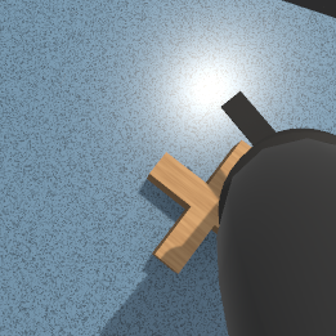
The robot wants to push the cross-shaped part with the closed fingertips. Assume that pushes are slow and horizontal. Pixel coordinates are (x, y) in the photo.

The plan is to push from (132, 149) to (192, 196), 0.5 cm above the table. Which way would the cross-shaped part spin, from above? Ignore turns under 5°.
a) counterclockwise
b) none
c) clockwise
b
